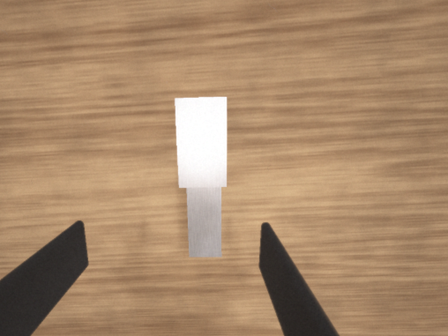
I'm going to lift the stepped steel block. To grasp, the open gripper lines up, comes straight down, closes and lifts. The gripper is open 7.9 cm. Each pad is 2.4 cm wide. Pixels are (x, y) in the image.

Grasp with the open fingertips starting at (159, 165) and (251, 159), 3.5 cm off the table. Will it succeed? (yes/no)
yes
